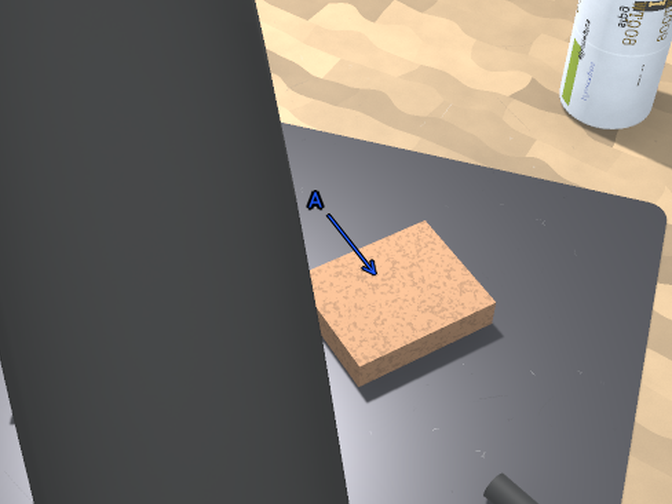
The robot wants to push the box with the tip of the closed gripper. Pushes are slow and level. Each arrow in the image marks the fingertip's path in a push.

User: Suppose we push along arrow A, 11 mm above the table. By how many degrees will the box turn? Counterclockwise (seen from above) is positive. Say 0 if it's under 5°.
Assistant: 0
